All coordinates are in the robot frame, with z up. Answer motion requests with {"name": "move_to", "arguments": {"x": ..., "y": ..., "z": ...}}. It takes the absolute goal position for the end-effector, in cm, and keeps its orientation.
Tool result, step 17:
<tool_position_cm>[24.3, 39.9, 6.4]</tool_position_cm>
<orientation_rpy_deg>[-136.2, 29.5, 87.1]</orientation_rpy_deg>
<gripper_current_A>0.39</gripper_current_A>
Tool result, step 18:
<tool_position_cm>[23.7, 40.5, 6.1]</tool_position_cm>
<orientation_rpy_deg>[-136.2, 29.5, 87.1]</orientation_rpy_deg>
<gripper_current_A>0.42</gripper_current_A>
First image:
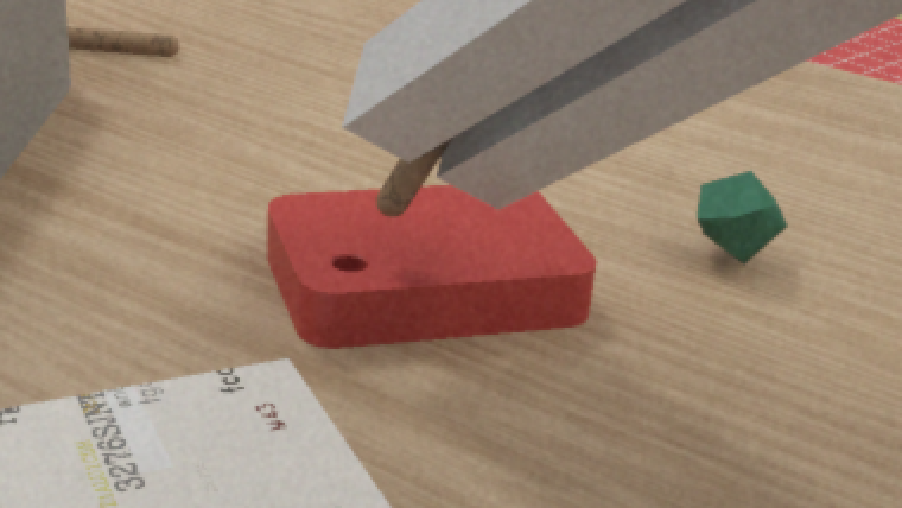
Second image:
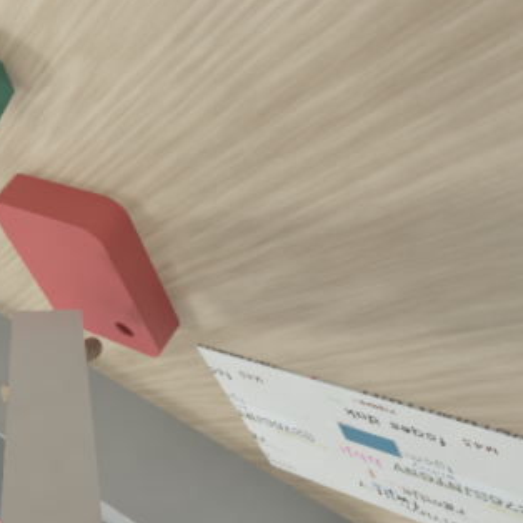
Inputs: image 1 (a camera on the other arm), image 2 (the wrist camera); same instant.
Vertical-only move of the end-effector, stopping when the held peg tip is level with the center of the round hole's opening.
{"name": "move_to", "arguments": {"x": 23.7, "y": 40.5, "z": 5.3}}
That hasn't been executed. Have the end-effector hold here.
{"name": "move_to", "arguments": {"x": 23.7, "y": 40.5, "z": 6.1}}
